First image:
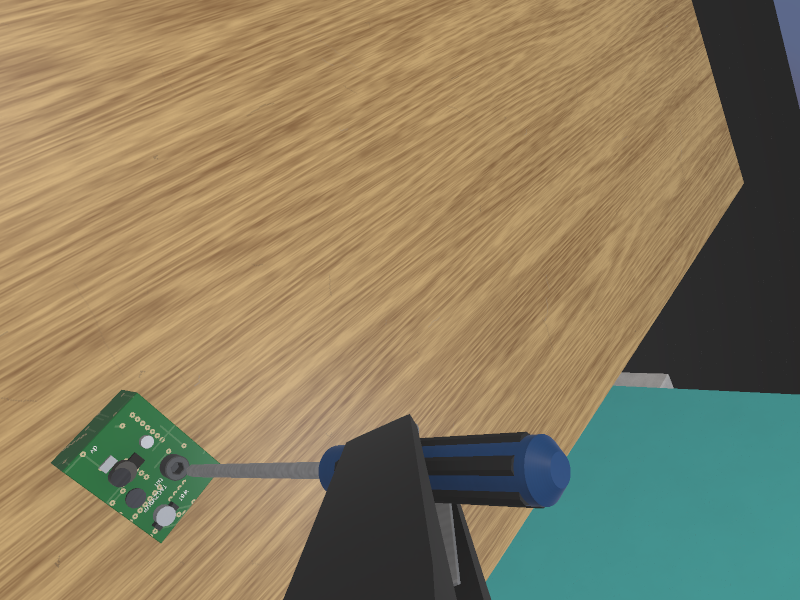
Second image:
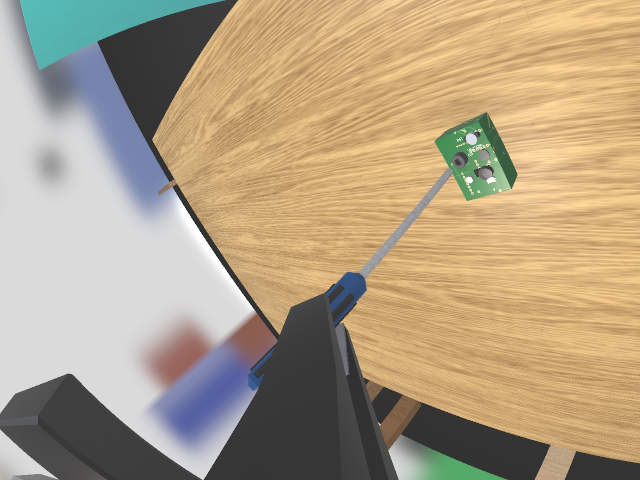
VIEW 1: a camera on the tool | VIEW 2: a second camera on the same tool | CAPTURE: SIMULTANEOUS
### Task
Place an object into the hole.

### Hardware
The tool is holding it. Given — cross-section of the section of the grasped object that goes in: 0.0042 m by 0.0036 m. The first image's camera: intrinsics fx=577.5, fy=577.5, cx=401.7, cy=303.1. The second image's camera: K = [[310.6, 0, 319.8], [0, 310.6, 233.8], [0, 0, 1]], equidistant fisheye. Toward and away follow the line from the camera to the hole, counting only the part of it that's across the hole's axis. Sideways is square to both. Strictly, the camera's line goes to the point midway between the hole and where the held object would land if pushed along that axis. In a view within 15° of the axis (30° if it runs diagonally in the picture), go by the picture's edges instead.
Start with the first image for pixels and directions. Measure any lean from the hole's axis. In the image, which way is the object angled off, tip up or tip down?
Tip down
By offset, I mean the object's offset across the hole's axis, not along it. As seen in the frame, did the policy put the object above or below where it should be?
Above
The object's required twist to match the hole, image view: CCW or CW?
CCW
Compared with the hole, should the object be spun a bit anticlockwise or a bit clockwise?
anticlockwise
